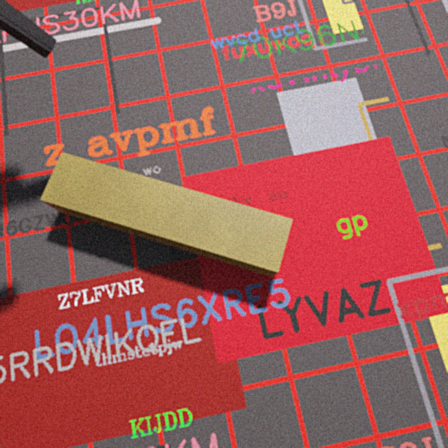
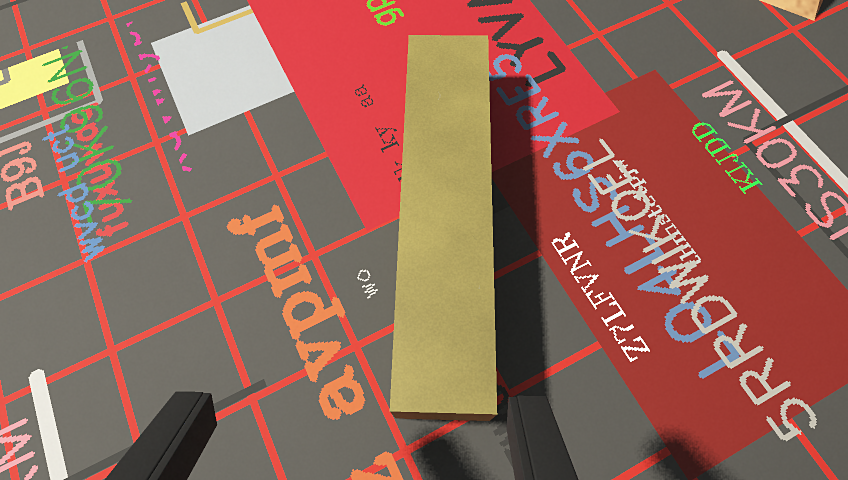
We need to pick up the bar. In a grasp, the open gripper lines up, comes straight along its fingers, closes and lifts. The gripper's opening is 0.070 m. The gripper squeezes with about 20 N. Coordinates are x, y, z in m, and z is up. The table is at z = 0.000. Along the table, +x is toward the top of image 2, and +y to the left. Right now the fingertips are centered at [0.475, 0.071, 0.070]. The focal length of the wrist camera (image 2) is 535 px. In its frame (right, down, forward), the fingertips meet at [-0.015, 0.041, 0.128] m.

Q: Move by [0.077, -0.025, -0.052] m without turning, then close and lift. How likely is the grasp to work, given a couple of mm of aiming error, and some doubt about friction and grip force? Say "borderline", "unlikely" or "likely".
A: likely
